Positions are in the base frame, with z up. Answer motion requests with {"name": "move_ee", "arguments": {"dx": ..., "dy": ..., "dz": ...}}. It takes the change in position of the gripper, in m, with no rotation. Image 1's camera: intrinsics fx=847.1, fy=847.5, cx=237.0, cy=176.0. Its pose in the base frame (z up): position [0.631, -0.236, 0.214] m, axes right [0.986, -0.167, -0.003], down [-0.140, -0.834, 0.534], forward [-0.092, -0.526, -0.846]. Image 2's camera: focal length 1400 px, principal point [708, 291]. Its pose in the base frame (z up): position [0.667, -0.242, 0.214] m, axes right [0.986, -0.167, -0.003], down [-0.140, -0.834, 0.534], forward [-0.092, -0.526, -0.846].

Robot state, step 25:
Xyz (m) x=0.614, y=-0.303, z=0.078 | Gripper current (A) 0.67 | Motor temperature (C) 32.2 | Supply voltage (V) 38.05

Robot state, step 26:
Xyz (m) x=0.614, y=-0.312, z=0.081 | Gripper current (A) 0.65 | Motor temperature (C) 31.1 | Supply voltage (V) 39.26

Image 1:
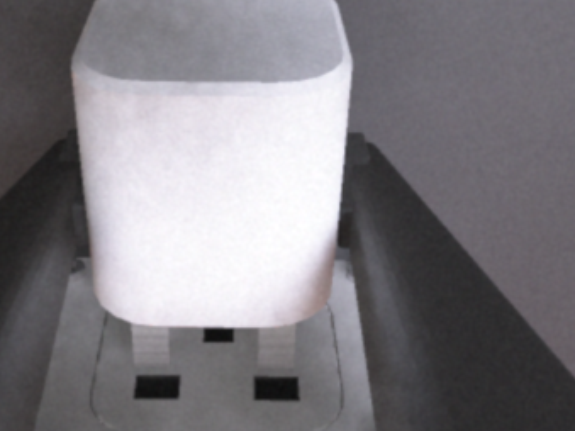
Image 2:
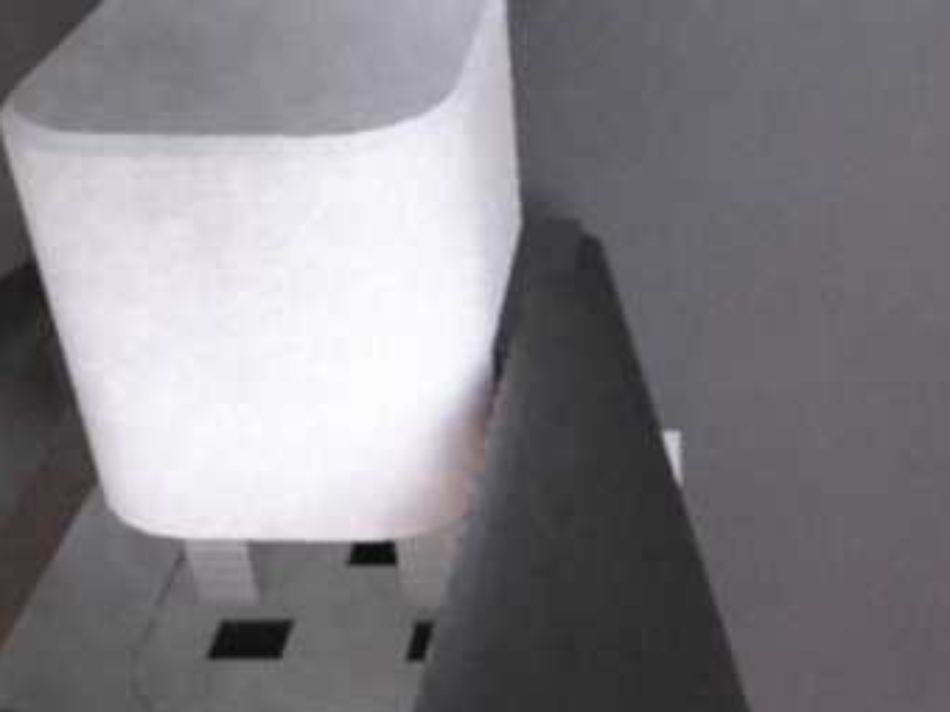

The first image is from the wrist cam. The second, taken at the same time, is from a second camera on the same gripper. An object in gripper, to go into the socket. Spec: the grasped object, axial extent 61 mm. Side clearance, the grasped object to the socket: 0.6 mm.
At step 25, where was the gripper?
x=0.614, y=-0.303, z=0.078
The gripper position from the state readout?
x=0.614, y=-0.312, z=0.081
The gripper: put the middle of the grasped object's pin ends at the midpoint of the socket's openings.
{"name": "move_ee", "arguments": {"dx": -0.001, "dy": -0.007, "dz": 0.000}}
